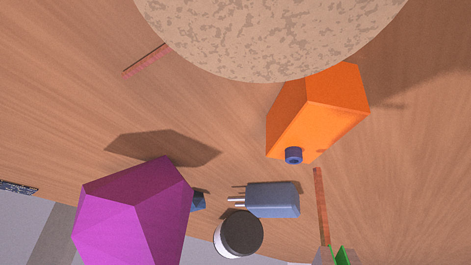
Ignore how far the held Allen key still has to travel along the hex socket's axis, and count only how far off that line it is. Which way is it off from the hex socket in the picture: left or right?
Right

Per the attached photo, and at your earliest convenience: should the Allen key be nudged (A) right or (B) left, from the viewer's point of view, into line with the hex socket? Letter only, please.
B

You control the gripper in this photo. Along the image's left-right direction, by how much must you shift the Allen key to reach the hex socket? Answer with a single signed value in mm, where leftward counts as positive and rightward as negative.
+8.8 mm
